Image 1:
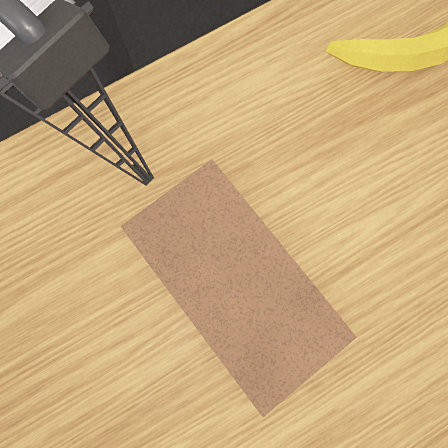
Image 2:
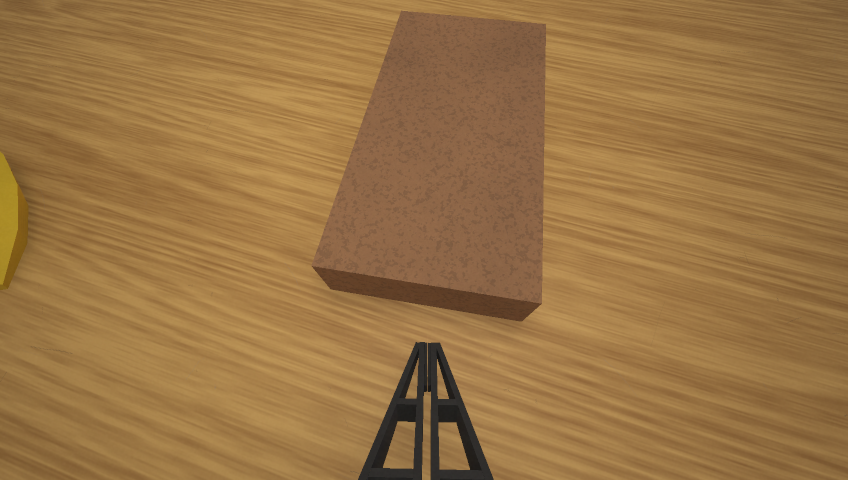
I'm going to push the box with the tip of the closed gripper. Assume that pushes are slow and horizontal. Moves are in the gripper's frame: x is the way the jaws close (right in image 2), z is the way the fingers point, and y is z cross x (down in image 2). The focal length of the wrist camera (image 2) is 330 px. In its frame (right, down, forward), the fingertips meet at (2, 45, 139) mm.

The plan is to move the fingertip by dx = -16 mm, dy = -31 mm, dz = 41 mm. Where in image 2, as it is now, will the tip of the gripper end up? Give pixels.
(396, 236)

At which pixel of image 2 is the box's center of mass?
(451, 140)

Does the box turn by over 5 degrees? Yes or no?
Yes

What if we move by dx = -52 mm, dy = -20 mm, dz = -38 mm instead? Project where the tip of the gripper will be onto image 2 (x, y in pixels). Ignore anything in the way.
(249, 386)
